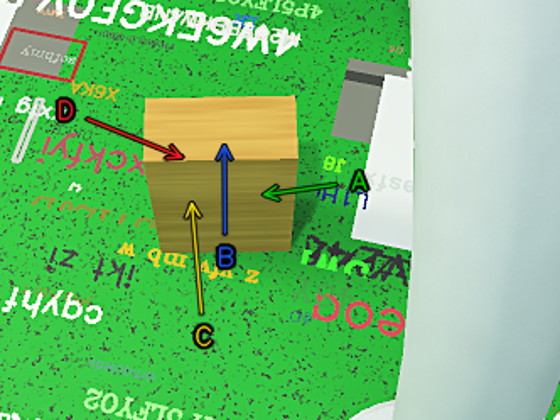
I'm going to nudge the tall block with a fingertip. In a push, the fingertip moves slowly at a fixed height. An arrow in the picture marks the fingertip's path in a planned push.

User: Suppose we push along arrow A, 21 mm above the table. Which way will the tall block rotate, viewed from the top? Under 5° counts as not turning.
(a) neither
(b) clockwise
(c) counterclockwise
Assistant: a

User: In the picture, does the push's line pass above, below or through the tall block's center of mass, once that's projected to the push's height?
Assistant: Through it

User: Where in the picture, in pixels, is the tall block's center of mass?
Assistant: [223, 180]

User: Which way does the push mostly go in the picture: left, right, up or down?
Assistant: left

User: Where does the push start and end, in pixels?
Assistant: From [336, 184] to [264, 194]
